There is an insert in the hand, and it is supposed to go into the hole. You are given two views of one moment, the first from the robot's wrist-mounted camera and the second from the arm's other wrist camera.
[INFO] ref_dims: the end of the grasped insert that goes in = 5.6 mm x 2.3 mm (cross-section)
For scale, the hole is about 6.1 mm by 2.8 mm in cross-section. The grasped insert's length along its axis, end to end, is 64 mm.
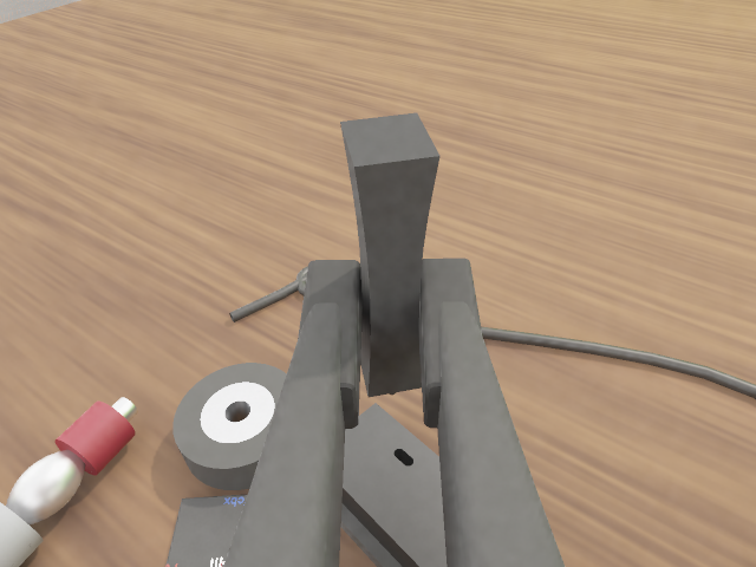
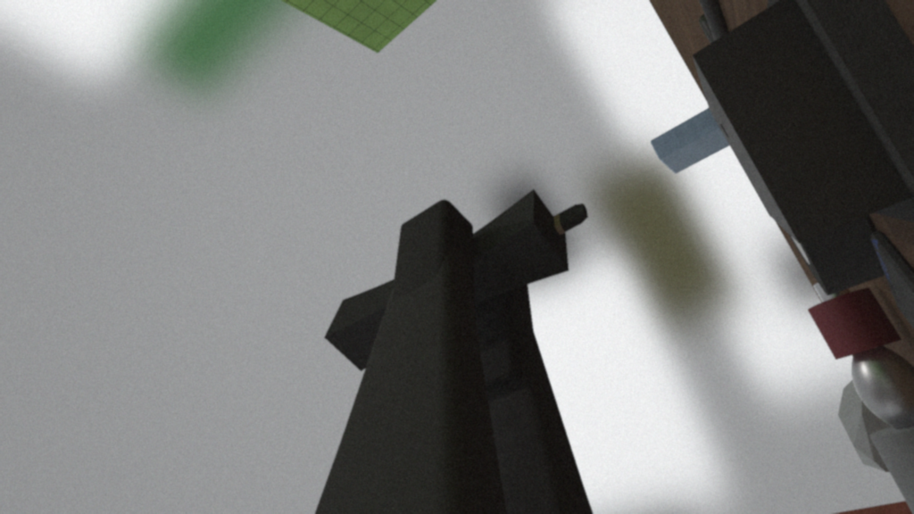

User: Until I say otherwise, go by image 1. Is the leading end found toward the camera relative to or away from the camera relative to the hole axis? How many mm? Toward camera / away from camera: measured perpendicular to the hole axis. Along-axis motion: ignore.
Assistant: away, 1.6 mm

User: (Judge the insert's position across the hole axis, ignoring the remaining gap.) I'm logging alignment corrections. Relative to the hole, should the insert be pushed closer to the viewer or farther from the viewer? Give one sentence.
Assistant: It should be pushed closer to the viewer.

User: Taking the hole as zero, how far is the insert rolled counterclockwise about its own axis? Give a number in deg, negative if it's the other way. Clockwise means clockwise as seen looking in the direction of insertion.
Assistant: -31.6

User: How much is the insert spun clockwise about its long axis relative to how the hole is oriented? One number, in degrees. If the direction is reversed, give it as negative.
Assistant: +31.6

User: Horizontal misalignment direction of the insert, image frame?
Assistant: left

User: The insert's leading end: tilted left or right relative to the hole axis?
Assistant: left

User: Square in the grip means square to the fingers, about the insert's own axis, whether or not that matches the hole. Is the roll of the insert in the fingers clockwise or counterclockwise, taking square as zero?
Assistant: counterclockwise

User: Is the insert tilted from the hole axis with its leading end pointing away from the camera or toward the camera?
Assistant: away

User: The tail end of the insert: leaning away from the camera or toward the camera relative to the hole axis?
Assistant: toward

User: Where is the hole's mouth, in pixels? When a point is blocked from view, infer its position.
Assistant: (403, 457)

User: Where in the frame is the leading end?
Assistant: (390, 387)

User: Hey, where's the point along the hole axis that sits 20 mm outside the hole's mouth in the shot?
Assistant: (401, 410)

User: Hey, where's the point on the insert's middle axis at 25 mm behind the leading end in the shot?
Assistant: (389, 312)

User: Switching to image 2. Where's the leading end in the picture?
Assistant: (585, 210)

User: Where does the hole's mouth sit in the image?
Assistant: (724, 130)

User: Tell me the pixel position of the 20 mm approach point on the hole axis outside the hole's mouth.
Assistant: (612, 191)

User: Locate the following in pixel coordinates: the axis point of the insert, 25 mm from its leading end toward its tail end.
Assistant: (479, 266)

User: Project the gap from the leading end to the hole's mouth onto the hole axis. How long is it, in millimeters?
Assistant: 26.6 mm

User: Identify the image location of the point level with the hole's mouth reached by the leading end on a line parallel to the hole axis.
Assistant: (726, 134)

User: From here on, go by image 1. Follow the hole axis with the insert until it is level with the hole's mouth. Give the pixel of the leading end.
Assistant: (395, 452)

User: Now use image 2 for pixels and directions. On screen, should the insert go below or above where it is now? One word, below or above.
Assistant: above

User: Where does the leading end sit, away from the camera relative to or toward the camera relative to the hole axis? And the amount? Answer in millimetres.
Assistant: away, 2.6 mm
